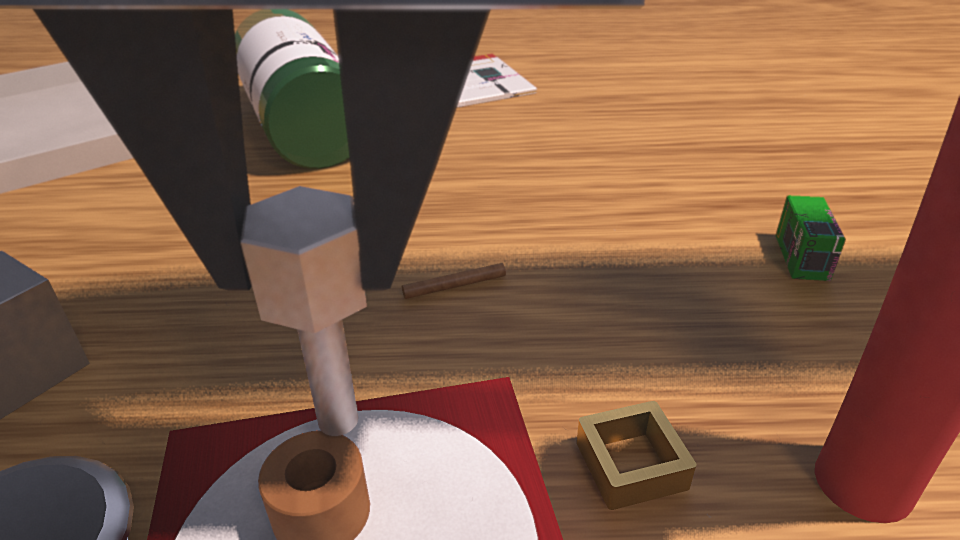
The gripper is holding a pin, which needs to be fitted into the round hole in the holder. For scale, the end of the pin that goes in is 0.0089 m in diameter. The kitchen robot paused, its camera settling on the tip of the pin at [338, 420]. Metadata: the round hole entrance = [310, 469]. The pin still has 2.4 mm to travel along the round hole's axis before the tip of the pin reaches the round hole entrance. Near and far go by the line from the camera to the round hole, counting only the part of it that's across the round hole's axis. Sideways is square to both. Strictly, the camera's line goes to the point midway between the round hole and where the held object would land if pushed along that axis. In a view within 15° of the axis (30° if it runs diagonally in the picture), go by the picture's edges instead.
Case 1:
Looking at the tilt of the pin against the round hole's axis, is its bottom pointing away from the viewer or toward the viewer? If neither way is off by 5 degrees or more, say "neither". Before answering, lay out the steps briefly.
Bottom at [338, 420]
50 mm back along its center line: [303, 237]
If it were straight, that would be at [299, 235]
The difference has a component of 3.0 px toward the viewer
At about 2.98 px/mm, that's 3.0 / 2.98 = 1.0 mm
Its top leans asin(1.0 / 50) = 1° that way, so its bottom points away from the viewer
=> neither

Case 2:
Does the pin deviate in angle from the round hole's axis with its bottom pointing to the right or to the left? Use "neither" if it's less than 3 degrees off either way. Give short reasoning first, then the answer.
Bottom at [338, 420]
50 mm back along its center line: [303, 237]
If it were straight, that would be at [299, 235]
The difference has a component of 2.7 px to the right
At about 5.68 px/mm, that's 2.7 / 5.68 = 0.5 mm
Its top leans asin(0.5 / 50) = 1° that way, so its bottom points to the left
=> neither

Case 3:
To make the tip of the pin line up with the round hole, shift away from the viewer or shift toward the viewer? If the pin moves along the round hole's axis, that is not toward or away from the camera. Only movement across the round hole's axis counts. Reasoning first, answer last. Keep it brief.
Bottom at [338, 420], round hole at [310, 469]
Gap along the axis ≈ 2.4 mm
Pushed straight in, it lands at [339, 427]
Its miss has a component of 32.7 px away from the viewer
Scale that way ≈ 3.5 px/mm
Offset = 32.7 / 3.5 = 9.3 mm
=> toward

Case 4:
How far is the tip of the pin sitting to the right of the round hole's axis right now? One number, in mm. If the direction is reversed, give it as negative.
+8.0
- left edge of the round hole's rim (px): [284, 477]
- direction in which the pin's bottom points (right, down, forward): [0.00, 0.79, 0.61]
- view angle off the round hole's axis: 39 degrees
